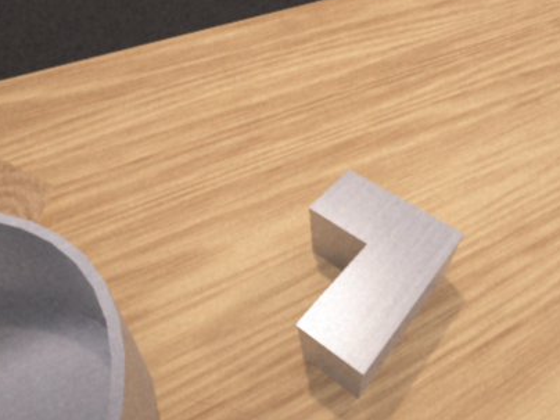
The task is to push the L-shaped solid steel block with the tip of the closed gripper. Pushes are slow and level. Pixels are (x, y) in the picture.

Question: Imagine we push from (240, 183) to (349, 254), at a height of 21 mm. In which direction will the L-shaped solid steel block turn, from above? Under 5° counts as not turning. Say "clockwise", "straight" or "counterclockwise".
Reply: straight

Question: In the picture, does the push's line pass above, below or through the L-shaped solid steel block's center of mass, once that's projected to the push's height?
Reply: Through it

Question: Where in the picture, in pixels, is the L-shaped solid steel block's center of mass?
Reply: (374, 273)

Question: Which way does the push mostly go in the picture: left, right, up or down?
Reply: right
